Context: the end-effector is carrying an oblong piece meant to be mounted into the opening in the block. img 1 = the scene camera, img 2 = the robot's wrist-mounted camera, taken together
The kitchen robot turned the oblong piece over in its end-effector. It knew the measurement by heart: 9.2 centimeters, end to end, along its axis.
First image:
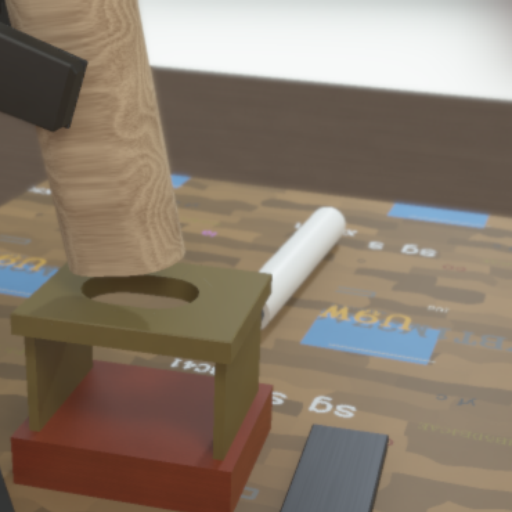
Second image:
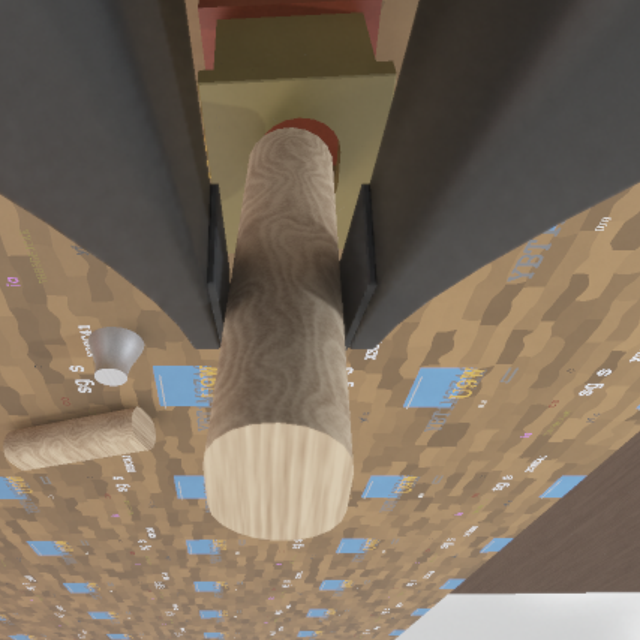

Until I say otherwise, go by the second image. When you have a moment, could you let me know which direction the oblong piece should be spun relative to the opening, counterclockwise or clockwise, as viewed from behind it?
Counterclockwise
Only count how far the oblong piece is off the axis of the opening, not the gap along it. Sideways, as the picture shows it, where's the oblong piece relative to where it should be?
Too far left
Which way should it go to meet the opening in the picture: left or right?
Right
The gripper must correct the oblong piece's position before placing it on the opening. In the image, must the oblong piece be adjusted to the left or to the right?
To the right
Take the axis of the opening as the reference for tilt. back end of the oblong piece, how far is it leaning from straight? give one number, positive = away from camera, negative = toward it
-10°
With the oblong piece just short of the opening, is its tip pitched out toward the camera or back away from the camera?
Back away from the camera
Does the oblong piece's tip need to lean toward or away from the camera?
It needs to lean toward the camera.
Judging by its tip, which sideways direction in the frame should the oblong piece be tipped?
Left
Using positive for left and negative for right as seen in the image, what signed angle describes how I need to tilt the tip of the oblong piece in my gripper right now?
3°
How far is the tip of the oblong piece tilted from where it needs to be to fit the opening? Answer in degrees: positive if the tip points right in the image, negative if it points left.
+3°
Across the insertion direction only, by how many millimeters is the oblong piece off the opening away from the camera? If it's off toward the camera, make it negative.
-3 mm
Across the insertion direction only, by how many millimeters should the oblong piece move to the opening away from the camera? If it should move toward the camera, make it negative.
+3 mm
